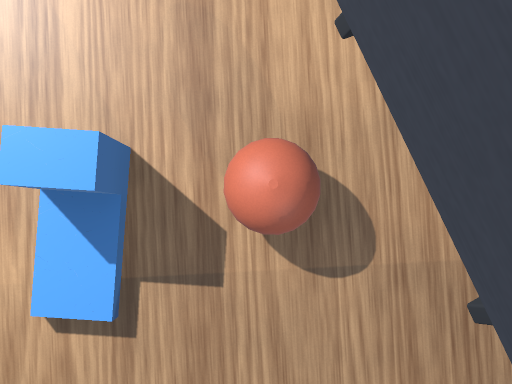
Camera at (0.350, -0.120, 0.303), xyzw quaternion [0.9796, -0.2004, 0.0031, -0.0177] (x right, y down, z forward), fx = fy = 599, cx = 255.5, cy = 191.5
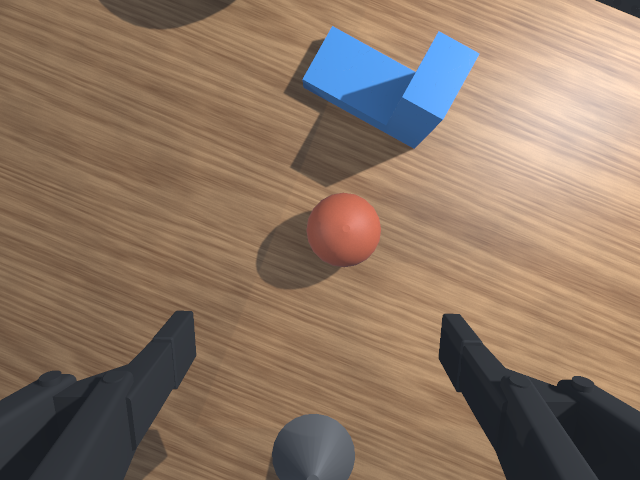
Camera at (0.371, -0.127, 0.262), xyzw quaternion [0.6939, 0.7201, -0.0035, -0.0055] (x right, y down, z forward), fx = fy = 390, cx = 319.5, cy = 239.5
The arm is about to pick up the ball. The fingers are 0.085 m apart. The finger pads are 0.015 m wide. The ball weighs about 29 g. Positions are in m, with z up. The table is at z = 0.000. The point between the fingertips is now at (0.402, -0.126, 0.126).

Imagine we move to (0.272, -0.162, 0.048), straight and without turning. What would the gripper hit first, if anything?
Nothing

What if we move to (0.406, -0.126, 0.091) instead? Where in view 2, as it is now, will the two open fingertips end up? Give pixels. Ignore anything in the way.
(220, 323) and (414, 325)

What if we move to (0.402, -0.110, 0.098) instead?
(254, 320) and (457, 322)

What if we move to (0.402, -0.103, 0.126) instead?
(262, 336) and (506, 339)
